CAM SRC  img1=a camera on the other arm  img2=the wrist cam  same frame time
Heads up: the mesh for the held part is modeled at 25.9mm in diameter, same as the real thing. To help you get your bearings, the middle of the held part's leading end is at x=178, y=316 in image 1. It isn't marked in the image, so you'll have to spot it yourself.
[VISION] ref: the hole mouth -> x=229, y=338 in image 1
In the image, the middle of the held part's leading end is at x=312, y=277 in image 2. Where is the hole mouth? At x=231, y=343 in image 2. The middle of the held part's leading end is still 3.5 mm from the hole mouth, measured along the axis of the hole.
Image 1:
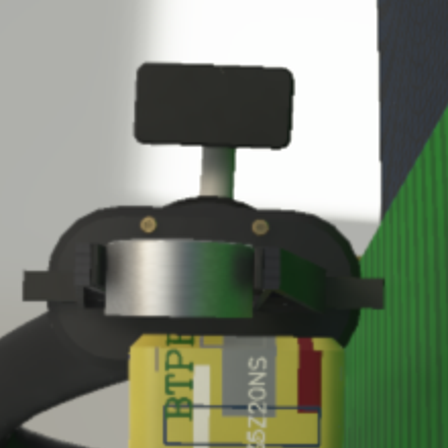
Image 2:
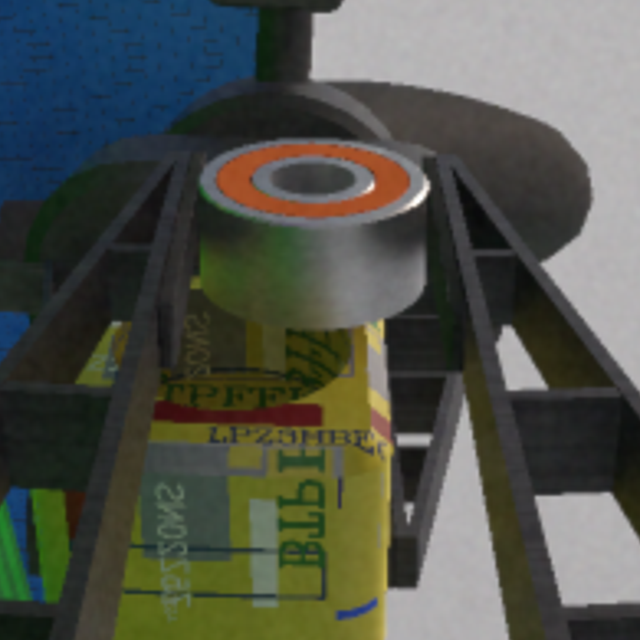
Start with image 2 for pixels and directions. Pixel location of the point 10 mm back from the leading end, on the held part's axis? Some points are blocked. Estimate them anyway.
x=312, y=198

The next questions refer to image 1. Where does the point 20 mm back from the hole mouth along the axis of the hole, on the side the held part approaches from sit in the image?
x=231, y=231

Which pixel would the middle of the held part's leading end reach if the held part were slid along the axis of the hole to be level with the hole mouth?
x=178, y=336

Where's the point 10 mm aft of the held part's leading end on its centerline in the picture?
x=180, y=259

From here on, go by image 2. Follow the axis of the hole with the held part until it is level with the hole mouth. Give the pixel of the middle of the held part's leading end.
x=312, y=303

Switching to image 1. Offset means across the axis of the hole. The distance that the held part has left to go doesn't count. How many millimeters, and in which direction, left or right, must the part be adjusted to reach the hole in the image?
9 mm, right

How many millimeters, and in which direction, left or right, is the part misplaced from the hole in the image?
9 mm, left

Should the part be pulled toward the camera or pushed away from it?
pushed

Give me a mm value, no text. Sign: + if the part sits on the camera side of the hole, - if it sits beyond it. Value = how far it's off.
9

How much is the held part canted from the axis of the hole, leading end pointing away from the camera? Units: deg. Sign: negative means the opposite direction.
3

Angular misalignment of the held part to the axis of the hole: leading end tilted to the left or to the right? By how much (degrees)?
0 degrees

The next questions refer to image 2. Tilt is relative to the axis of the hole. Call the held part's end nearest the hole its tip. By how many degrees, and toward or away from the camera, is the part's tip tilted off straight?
3 degrees, toward the camera.
